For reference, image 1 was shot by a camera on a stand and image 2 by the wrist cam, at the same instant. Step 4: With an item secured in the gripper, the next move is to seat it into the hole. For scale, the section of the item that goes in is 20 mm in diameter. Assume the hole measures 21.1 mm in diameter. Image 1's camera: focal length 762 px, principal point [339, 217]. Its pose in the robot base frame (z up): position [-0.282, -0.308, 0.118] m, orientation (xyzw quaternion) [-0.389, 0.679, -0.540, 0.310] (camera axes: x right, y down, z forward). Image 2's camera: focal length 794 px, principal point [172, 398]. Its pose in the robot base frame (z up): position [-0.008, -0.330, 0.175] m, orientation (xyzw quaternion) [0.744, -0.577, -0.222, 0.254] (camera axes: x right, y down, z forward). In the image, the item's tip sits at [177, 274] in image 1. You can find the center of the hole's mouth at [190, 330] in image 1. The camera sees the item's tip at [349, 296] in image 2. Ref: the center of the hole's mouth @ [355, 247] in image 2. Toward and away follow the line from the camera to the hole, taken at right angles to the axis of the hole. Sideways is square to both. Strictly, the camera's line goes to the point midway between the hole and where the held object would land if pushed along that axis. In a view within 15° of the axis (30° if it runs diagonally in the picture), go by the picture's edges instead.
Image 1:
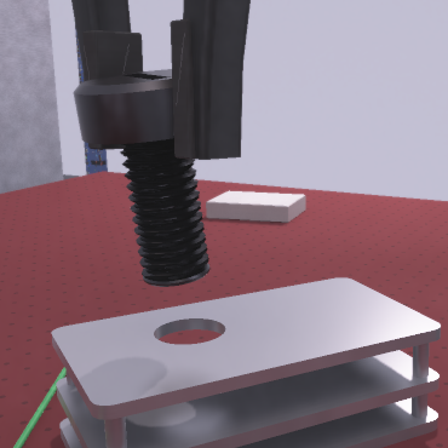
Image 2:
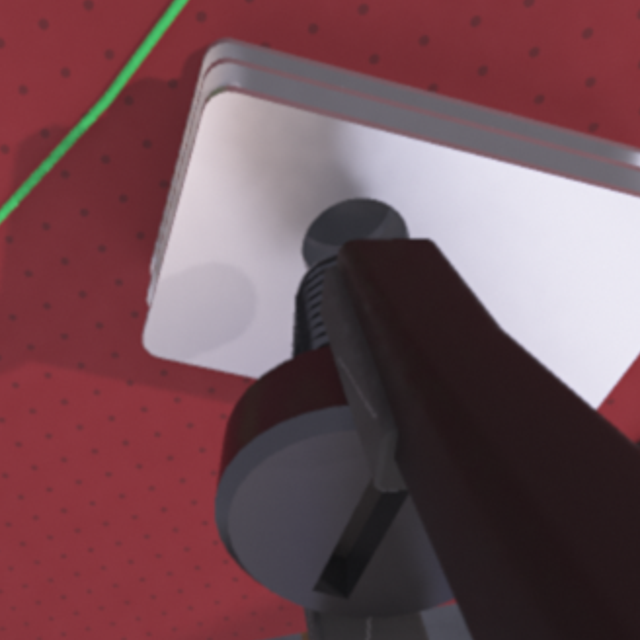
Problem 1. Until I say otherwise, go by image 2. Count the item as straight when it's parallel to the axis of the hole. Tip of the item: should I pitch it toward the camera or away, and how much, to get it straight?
Toward, 3°
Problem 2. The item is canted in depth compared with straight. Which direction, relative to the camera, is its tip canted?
Away from the camera
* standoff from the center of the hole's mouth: 18.3 mm
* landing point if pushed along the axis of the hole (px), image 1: [180, 334]
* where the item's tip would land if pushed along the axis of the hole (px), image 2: [337, 247]
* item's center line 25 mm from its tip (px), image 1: [163, 191]
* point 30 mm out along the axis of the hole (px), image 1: [185, 233]
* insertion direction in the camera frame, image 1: [0.00, 0.97, 0.23]
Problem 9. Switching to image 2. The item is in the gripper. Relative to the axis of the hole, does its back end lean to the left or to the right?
left
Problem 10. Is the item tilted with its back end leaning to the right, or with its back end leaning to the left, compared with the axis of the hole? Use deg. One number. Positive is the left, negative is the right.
+5
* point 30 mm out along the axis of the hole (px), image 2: [380, 333]
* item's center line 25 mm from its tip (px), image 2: [354, 379]
